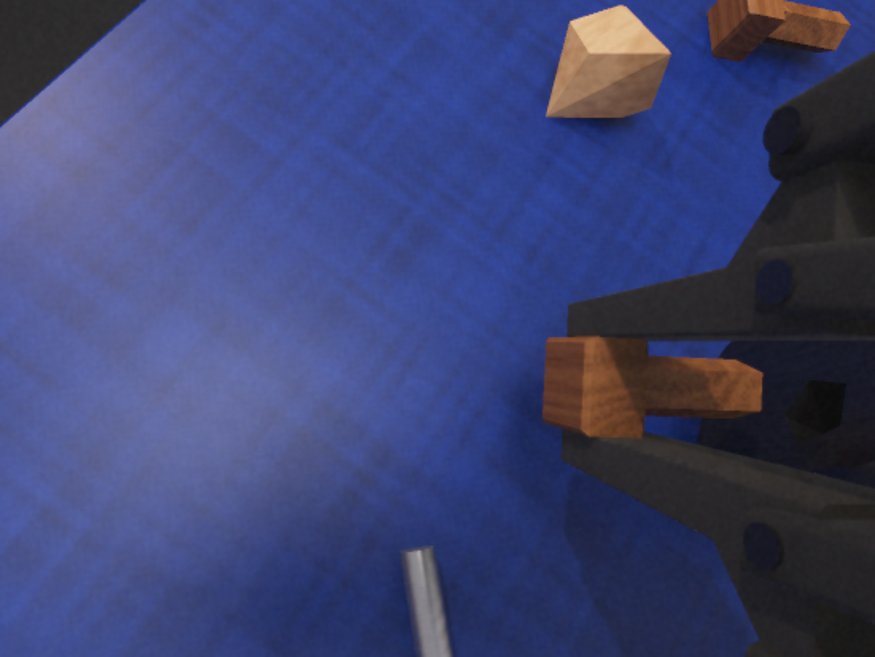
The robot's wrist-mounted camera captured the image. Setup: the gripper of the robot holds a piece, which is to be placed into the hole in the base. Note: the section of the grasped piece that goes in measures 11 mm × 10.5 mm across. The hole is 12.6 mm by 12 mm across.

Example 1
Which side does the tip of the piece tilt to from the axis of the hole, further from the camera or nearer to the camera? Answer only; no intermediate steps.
further
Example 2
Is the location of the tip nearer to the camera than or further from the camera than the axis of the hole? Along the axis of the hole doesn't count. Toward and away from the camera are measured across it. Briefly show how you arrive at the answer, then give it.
Tip at [742, 390], hole at [814, 409]
Gap along the axis ≈ 9.6 mm
Pushed straight in, it lands at [787, 411]
Its miss has a component of 21.9 px further from the camera
Scale that way ≈ 4.11 px/mm
Offset = 21.9 / 4.11 = 5.3 mm
Answer: further
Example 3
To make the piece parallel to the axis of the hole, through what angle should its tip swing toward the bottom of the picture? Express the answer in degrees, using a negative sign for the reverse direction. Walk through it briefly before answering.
Tip at [742, 390]
30 mm back along its center line: [589, 384]
If it were straight, that would be at [596, 322]
The difference has a component of 57.3 px toward the bottom of the picture
At about 5.68 px/mm, that's 57.3 / 5.68 = 10.1 mm
Its back end leans asin(10.1 / 30) = 20° that way, so its tip points toward the top of the picture
Answer: 20
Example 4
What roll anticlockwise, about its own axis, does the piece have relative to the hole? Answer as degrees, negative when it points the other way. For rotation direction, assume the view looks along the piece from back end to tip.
-16
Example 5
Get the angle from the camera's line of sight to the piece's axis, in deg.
49
